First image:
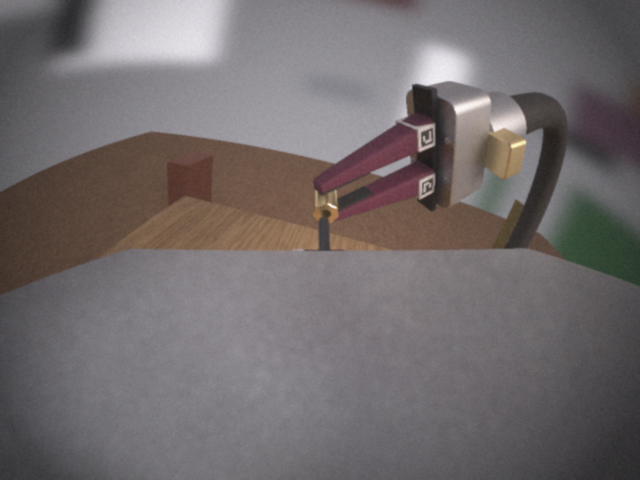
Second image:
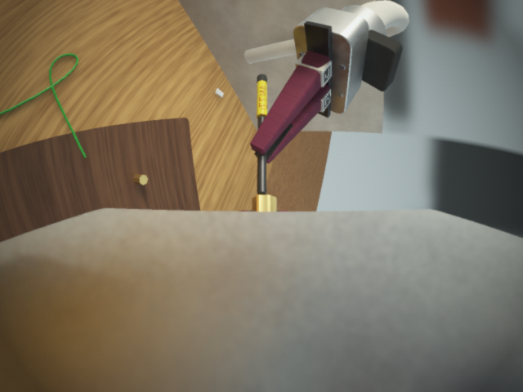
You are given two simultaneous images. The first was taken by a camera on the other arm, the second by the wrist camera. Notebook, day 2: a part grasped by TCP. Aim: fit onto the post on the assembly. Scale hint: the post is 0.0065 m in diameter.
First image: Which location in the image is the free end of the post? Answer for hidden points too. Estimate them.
[323, 219]

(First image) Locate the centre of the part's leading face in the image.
[325, 214]

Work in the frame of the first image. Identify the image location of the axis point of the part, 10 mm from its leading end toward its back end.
[325, 204]

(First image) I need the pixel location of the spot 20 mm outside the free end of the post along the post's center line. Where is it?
[323, 199]

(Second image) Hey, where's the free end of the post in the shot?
[261, 195]

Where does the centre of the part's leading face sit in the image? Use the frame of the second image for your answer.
[264, 198]

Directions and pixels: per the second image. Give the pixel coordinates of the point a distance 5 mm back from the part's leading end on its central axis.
[264, 205]

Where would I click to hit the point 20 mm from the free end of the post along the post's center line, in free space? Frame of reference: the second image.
[261, 224]

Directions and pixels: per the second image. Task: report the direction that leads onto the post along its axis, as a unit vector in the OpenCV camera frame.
[0.00, -0.95, 0.31]

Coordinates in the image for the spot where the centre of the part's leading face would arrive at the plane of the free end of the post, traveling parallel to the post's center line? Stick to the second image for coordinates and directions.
[264, 194]

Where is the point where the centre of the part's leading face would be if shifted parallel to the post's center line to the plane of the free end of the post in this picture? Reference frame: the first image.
[325, 216]

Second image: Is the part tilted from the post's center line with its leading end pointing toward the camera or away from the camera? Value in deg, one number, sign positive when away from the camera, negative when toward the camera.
0

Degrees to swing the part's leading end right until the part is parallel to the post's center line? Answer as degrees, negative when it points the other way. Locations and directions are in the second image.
0

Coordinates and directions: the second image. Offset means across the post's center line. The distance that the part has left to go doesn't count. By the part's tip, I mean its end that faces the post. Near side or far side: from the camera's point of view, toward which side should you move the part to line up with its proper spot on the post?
Far side
